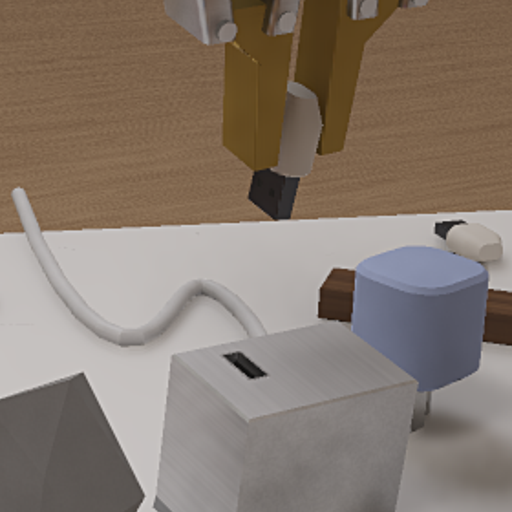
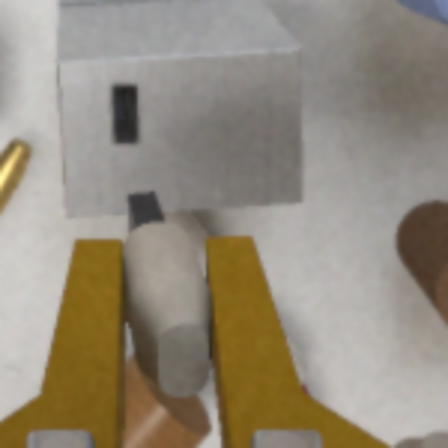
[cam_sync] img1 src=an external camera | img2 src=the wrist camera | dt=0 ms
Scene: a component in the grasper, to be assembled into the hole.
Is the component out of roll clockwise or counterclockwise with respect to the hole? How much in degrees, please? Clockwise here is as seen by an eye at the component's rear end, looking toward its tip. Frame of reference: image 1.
0.0 degrees

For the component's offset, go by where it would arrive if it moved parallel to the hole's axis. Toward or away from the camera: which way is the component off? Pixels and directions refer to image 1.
Toward the camera
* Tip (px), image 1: [268, 209]
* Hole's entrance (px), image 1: [245, 365]
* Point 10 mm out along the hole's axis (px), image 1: [249, 329]
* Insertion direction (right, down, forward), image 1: [-0.13, 0.89, 0.43]
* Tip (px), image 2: [142, 226]
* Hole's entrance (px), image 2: [125, 114]
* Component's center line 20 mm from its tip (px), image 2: [167, 308]
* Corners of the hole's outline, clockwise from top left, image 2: [111, 85], [136, 84], [139, 142], [114, 143]
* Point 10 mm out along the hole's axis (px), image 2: [128, 134]
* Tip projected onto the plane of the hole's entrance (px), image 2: [125, 119]
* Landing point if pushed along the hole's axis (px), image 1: [247, 367]
